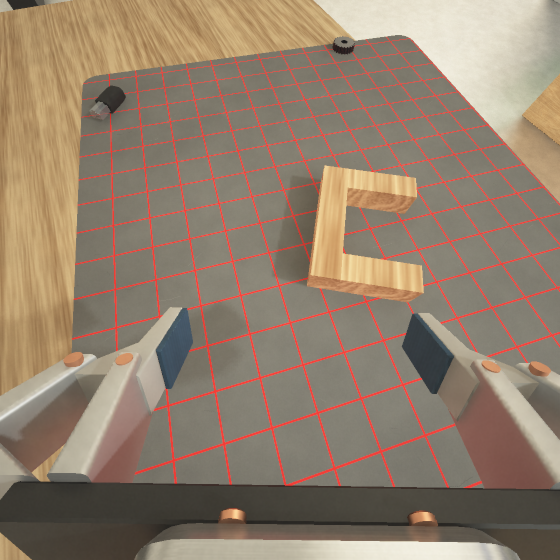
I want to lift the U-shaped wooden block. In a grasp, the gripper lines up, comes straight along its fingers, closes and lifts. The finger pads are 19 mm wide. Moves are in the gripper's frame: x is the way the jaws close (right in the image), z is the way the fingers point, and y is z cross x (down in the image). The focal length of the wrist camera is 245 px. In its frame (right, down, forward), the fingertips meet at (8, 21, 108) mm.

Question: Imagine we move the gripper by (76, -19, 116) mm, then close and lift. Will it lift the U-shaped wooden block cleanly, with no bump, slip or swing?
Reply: No

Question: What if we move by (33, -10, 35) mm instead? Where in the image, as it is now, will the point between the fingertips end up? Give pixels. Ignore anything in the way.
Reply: (356, 274)

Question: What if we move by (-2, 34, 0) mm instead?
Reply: (291, 382)
